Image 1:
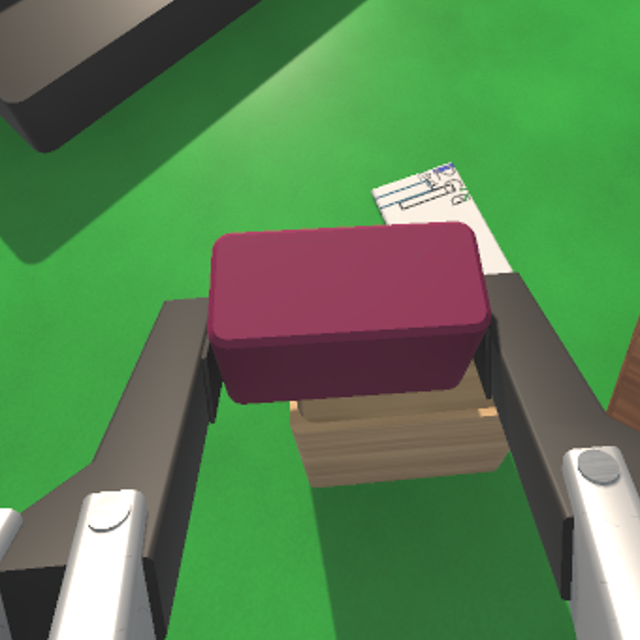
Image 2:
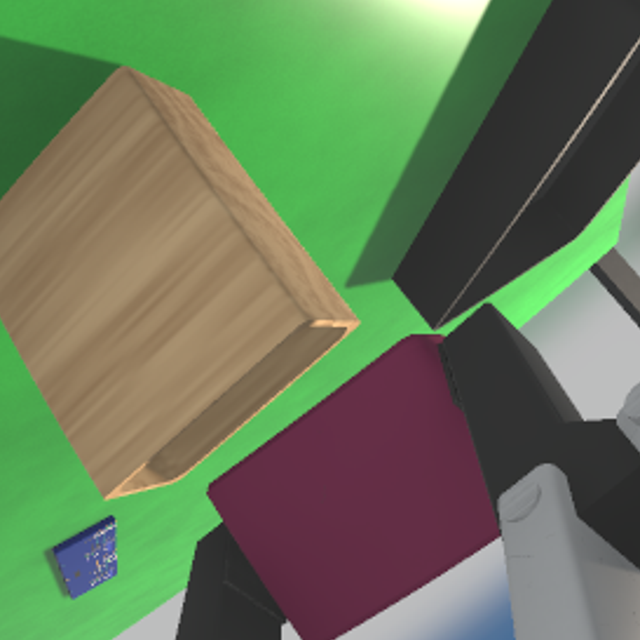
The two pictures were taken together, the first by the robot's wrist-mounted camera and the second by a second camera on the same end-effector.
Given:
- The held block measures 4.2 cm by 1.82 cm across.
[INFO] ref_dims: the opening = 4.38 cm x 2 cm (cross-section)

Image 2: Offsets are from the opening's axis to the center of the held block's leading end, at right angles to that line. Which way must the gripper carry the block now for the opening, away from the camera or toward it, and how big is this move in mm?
Away from the camera, 5 mm.
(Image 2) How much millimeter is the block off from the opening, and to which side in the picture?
11 mm to the right
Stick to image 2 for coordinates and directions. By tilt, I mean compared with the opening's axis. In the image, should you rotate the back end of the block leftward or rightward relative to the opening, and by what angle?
Rightward, 3°
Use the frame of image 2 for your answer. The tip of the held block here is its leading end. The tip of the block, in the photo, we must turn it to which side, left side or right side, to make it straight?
left
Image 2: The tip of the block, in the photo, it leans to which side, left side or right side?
right
